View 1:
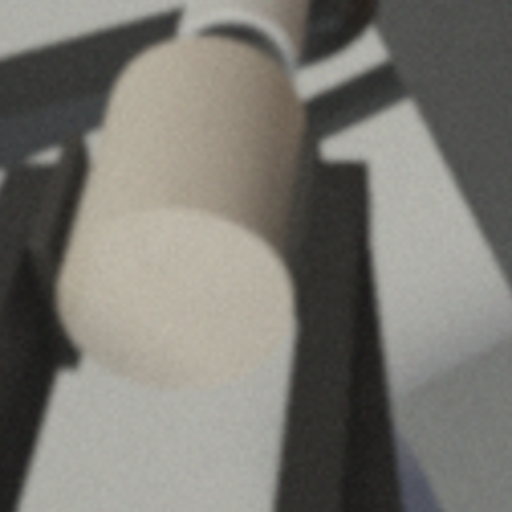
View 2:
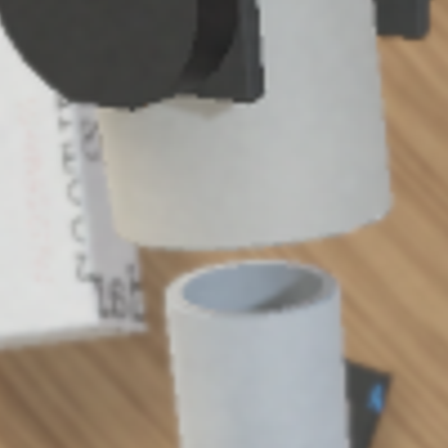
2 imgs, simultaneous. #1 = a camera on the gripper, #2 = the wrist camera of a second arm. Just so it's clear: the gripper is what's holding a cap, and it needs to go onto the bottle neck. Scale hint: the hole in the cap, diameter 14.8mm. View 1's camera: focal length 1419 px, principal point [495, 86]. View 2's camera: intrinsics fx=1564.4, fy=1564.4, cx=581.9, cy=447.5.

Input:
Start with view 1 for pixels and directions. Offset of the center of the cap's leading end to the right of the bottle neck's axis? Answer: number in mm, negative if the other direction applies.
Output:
-1.5
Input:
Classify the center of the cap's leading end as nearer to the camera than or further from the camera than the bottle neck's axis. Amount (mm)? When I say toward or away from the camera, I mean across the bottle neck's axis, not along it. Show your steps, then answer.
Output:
View 1: leading end at [208, 119], bottle neck at [235, 63]
View 2: leading end at [256, 219], bottle neck at [252, 286]
Let g be the gap along the axis, d the offset away from view 1's camera, and s the offset to the right in view 1
s ≈ -1.5 mm
In view 1 it looks 6.1 mm out along the axis: 0.59 g + 0.8 d + 0.01 s = 6.1
In view 2 it looks 4.8 mm out along the axis: 0.94 g - 0.27 d + 0.21 s = 4.8
Solving: g = 6.3 mm, d = 3.0 mm
Answer: Further, 3.0 mm
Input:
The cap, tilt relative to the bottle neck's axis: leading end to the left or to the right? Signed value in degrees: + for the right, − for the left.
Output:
-2
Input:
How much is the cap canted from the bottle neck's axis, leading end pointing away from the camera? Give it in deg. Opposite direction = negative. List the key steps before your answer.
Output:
If it were straight, the cap would be seen about 39° from end-on
It's seen about 33° from end-on
Its back end leans 39 - 33 = 6° nearer to the camera, so its leading end points further from the camera
Answer: 6
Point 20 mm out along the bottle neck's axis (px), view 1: [208, 189]
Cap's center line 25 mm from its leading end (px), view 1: [181, 274]
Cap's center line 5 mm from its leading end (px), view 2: [247, 149]
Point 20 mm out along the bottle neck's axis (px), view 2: [229, 17]
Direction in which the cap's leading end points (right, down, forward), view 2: [0.05, 0.93, 0.35]
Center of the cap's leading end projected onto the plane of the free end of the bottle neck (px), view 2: [262, 301]
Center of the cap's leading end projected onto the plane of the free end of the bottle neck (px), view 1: [216, 82]
